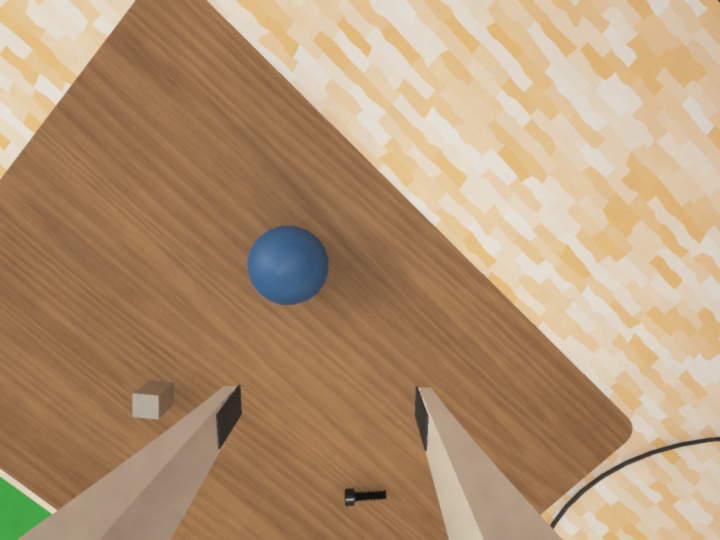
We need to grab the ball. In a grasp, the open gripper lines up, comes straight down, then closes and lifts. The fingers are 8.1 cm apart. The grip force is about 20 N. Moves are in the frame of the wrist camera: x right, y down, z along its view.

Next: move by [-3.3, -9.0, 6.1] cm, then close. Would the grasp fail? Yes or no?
Yes

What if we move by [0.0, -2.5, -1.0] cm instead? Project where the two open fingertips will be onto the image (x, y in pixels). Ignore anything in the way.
[232, 352] and [419, 353]

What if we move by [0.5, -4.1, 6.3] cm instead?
[284, 298] and [405, 299]

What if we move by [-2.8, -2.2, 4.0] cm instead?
[220, 333] and [355, 334]
